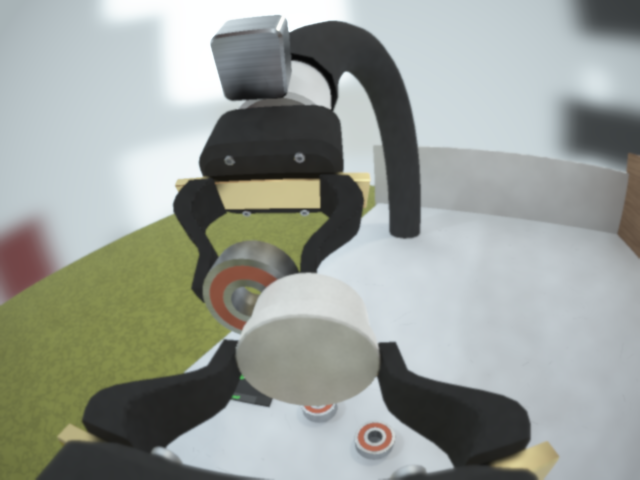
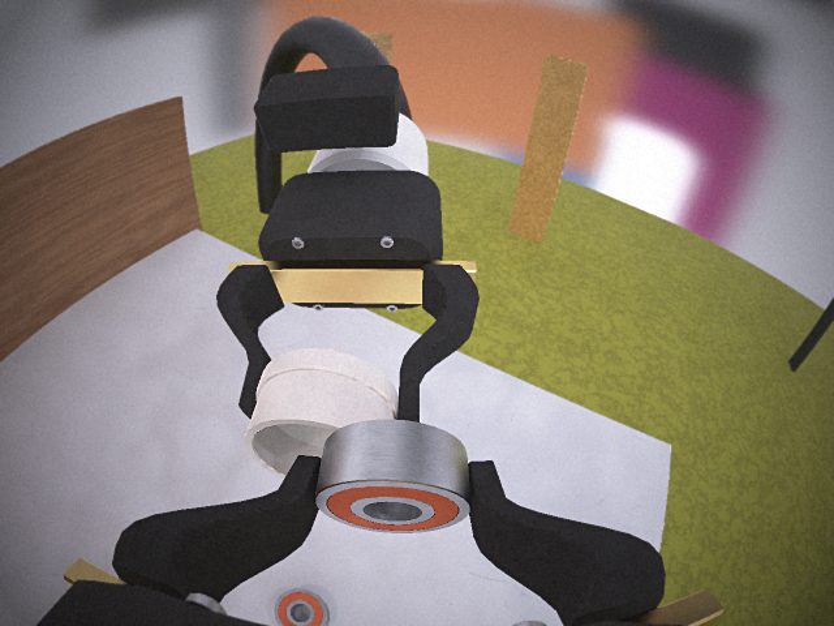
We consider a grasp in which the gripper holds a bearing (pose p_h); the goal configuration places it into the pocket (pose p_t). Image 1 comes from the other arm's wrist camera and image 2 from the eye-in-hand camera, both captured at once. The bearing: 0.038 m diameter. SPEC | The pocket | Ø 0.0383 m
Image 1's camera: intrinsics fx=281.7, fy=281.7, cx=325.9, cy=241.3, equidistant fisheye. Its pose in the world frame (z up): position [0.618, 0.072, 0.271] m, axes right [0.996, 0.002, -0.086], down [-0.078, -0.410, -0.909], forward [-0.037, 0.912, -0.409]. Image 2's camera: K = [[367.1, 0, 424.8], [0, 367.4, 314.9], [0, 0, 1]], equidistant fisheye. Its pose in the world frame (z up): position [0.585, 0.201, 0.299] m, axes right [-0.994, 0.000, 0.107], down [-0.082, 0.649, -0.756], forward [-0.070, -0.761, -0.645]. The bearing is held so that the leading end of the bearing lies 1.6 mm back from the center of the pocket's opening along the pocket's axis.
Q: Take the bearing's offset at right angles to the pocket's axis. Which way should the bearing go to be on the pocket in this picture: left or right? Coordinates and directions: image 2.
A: left
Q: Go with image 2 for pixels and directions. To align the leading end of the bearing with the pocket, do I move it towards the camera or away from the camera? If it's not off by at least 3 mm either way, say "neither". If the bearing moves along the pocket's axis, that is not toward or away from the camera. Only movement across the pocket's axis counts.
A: Away
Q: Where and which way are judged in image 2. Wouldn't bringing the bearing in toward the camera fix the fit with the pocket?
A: No
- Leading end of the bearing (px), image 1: [249, 302]
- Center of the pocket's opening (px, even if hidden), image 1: [310, 321]
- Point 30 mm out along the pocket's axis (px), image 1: [313, 278]
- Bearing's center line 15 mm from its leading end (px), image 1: [257, 280]
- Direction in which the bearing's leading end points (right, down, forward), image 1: [0.00, 0.43, -0.90]
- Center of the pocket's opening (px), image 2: [316, 461]
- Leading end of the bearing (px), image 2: [395, 459]
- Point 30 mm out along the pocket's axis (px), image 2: [299, 560]
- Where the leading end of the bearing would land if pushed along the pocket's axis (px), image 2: [395, 453]
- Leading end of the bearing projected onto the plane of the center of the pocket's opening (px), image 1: [248, 304]
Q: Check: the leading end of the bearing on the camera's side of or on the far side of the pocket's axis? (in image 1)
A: Camera's side
